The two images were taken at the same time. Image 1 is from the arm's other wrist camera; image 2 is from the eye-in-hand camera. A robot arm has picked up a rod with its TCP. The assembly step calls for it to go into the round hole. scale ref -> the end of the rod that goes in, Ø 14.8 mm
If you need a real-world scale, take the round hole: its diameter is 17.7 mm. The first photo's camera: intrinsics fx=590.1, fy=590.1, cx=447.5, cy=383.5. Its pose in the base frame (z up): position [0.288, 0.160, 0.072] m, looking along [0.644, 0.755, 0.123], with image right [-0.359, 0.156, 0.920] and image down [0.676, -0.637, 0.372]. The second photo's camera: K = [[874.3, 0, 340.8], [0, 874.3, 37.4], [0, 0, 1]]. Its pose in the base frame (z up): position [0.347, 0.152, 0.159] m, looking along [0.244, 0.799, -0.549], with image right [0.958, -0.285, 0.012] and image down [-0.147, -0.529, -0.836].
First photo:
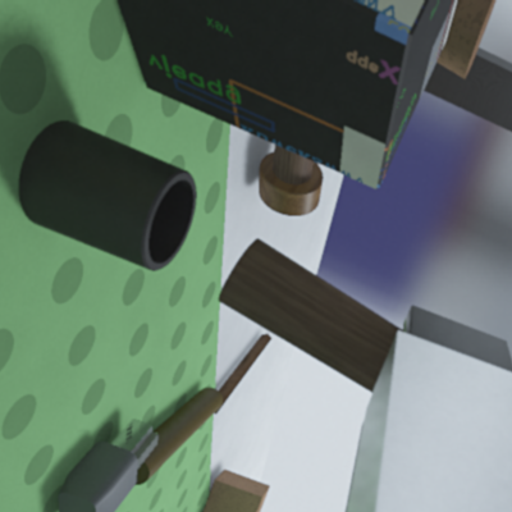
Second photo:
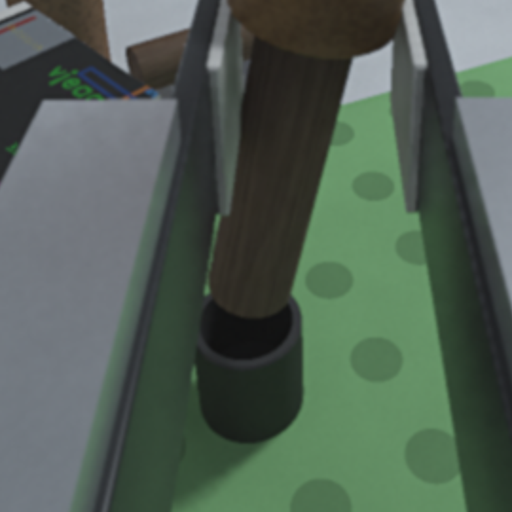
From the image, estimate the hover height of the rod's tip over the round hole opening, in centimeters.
1.6 cm
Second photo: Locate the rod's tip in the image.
(250, 283)
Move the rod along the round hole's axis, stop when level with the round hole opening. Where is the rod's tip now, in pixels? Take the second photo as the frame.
(254, 344)
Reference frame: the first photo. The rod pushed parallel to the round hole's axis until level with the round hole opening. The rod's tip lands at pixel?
(157, 236)
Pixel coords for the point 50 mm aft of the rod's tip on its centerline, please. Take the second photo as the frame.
(304, 44)
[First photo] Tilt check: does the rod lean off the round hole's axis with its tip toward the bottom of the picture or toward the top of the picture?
Up
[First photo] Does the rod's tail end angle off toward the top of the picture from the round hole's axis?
No
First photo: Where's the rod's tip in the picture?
(238, 269)
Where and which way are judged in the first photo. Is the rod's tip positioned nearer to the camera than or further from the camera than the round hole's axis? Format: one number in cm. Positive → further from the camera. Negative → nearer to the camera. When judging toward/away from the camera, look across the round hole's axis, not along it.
-0.4
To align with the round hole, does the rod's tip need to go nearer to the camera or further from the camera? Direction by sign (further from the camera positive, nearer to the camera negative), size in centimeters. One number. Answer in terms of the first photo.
0.4
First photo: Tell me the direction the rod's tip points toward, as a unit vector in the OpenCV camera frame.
[-0.83, -0.51, -0.23]
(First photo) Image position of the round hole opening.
(172, 222)
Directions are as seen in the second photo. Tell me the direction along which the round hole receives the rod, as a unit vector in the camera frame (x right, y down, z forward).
[-0.01, 0.84, 0.55]
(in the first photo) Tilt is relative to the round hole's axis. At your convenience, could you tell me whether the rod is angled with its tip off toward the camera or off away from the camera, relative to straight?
Toward
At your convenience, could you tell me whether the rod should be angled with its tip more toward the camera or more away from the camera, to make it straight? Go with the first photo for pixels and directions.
Away
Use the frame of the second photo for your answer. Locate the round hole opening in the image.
(246, 320)
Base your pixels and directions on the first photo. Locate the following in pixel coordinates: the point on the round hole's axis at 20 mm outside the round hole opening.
(267, 262)
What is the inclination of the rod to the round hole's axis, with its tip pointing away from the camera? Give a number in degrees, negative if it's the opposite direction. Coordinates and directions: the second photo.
0
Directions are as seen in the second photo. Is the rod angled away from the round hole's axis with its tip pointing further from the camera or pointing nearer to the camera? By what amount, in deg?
0°
